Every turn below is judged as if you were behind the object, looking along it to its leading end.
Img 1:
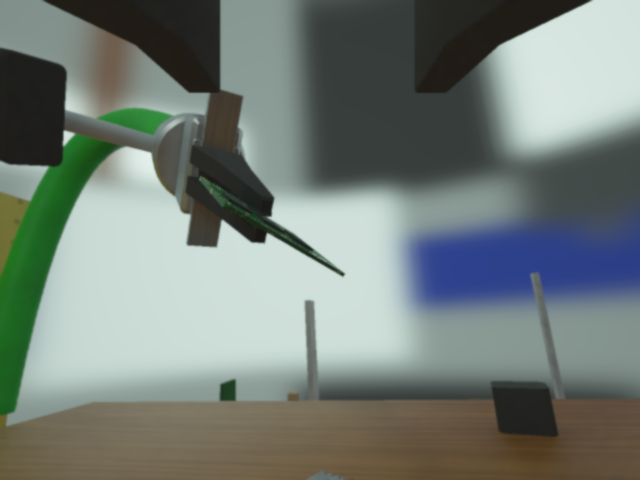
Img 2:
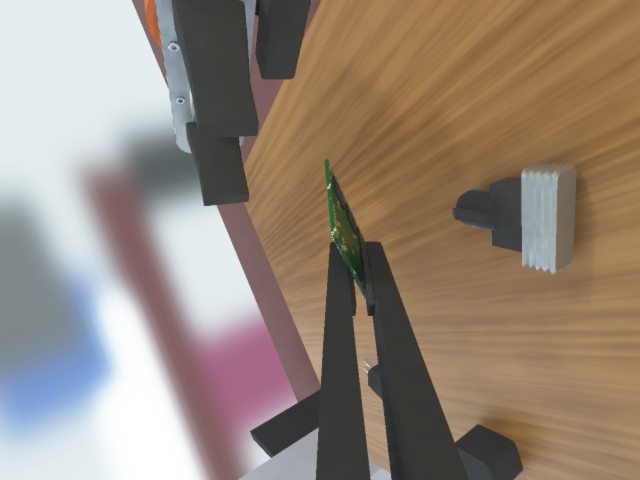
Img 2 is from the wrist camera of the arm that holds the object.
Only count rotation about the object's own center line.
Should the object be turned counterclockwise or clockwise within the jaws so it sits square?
clockwise
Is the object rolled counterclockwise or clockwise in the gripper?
counterclockwise
